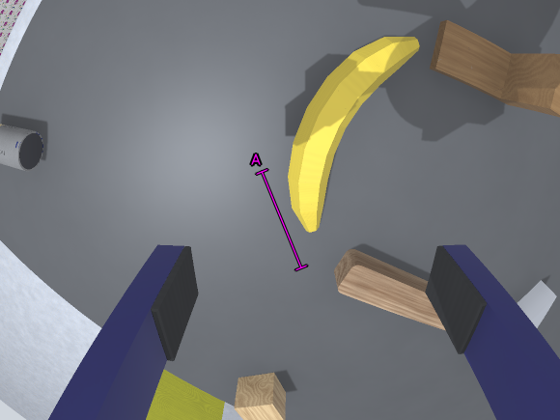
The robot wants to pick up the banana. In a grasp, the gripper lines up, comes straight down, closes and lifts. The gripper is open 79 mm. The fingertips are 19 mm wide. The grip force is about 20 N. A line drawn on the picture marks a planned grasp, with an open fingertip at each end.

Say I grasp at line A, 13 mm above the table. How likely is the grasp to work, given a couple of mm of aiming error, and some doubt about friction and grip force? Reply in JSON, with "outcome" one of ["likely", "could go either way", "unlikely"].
{"outcome": "unlikely"}
